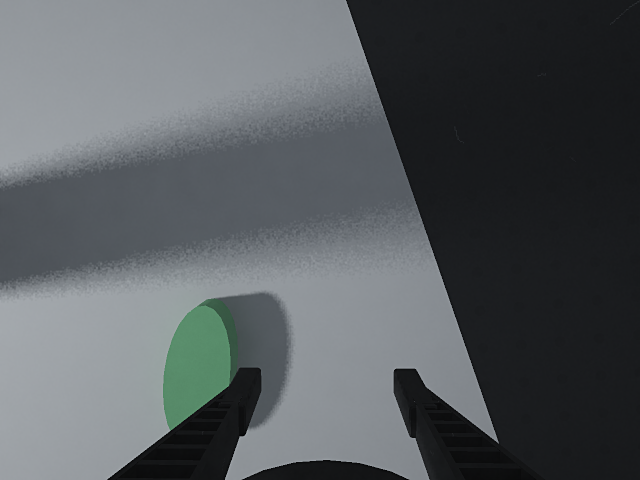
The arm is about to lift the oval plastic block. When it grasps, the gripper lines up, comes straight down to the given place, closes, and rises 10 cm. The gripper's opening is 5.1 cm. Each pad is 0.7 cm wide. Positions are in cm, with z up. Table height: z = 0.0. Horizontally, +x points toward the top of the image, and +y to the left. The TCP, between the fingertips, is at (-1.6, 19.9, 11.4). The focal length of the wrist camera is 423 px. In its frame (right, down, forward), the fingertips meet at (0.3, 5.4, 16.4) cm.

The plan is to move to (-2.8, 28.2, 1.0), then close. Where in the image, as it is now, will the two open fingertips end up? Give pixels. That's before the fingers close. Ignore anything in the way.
(156, 332) and (236, 332)

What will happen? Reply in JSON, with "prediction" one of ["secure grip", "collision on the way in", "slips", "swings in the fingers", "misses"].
{"prediction": "secure grip"}

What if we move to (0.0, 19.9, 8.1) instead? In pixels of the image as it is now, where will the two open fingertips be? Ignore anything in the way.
(272, 317) and (382, 317)

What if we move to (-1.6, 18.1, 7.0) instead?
(311, 344) and (416, 345)
